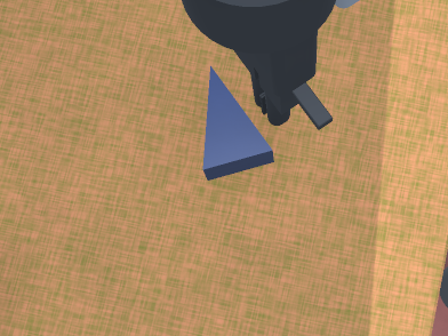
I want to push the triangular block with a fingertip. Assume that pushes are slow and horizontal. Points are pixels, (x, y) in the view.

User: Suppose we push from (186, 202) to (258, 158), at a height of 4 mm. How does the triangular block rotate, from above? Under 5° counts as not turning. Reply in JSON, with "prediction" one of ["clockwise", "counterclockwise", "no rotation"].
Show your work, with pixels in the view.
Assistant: In the view, it goes mostly right.
The center of mass is at (230, 134). Projected to the push's height, it's at (231, 138).
The push's line passes below the center of mass.
Pushing right, below the center of mass, turns it counterclockwise.
Answer: {"prediction": "counterclockwise"}
